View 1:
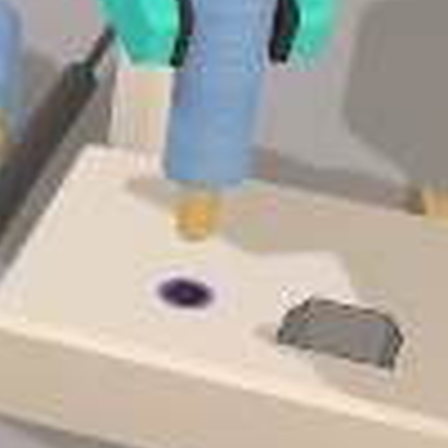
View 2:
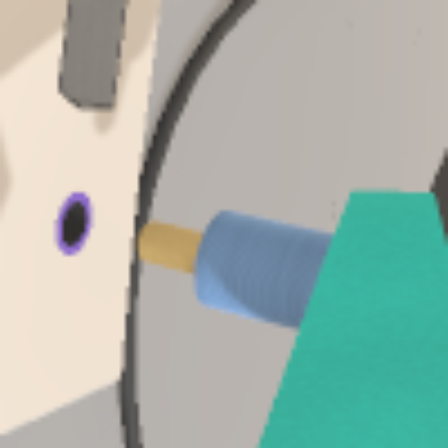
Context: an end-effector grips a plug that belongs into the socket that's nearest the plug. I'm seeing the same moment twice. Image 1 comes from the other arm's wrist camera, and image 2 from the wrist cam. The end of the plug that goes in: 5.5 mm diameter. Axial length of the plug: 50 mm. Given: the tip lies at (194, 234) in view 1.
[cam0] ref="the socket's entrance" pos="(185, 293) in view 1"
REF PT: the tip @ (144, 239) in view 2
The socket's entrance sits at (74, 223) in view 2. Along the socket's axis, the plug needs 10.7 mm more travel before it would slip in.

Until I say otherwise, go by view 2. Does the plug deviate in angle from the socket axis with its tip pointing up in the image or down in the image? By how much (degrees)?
up, 1.2 degrees

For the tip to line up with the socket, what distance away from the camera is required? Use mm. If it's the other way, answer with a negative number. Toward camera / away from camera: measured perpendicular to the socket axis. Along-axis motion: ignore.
-0.5
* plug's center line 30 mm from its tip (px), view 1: (222, 47)
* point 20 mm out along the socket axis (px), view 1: (204, 178)
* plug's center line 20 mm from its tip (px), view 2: (283, 274)
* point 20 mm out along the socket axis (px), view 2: (206, 254)
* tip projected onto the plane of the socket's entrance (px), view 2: (76, 223)
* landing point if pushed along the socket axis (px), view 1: (184, 295)

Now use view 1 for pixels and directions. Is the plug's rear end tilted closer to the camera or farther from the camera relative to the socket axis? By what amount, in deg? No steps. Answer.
farther, 1.6 degrees
